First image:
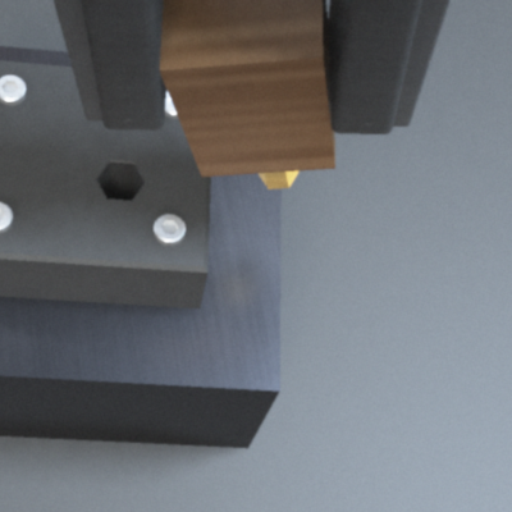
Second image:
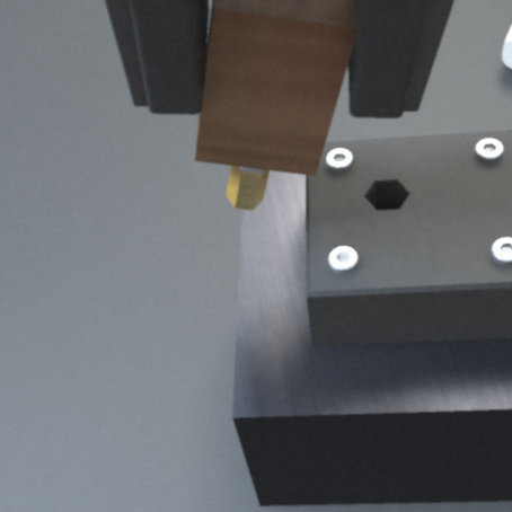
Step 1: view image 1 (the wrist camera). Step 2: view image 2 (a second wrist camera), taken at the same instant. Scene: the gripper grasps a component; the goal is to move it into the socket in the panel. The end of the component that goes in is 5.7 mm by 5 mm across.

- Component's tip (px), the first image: (278, 173)
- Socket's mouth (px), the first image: (120, 180)
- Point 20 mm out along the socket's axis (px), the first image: (121, 95)
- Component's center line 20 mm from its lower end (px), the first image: (260, 93)
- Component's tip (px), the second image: (244, 198)
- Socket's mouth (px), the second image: (387, 194)
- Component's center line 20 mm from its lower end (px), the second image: (265, 92)
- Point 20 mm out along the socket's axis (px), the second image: (388, 92)
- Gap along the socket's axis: 3 mm
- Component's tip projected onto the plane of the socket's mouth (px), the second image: (246, 210)
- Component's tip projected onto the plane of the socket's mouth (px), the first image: (275, 183)
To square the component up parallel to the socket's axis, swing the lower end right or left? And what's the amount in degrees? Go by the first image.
Left, 15 degrees
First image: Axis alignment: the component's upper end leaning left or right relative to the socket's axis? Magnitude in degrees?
Left, 15 degrees
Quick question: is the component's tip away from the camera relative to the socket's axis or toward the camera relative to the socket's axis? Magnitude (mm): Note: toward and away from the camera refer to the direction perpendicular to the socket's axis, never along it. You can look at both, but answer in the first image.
Away, 4 mm
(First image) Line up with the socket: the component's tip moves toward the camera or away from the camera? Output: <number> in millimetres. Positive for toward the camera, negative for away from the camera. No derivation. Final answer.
4
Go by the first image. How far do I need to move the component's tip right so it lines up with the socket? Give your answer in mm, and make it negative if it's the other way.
-21
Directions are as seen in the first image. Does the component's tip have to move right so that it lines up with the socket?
No
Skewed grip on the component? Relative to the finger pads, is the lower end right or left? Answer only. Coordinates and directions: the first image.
Right
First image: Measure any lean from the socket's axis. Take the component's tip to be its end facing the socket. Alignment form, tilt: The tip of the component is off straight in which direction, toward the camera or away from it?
The tip is off straight by 4° away from the camera.
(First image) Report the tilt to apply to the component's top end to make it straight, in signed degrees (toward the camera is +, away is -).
-4°
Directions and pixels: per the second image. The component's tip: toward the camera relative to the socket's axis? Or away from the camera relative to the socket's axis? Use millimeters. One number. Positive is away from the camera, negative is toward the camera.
0
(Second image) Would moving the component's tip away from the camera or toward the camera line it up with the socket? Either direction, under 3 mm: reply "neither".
neither
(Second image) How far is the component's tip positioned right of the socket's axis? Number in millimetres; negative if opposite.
-22
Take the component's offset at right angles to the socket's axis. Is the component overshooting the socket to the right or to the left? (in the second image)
left
